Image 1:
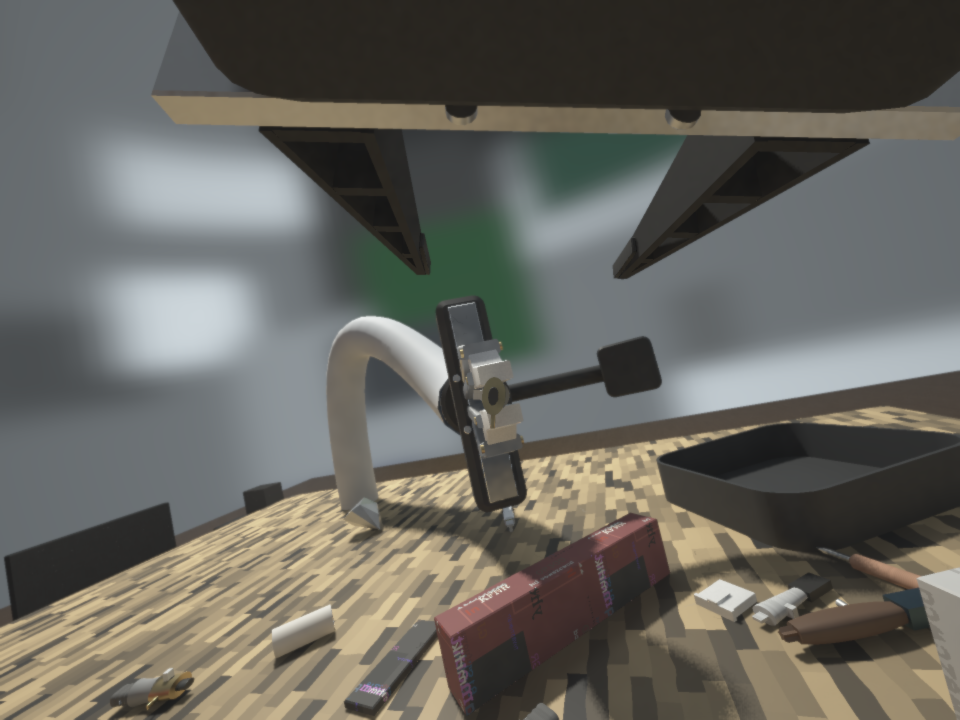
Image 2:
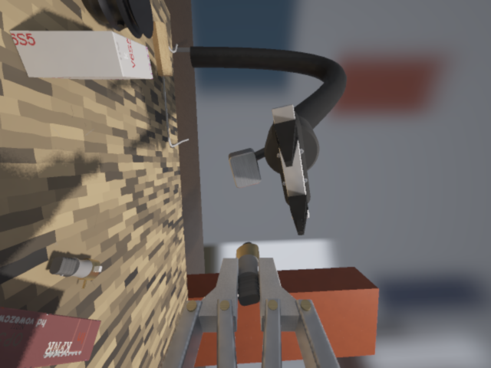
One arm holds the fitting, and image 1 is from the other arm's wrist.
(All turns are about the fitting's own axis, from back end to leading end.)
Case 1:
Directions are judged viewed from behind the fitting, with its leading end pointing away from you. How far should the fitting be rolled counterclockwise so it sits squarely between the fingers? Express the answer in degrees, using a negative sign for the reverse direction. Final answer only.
-16

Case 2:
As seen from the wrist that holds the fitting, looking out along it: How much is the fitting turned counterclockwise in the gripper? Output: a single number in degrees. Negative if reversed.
+16

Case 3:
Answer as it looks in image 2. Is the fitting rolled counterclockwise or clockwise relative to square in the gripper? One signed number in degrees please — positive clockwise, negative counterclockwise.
-16
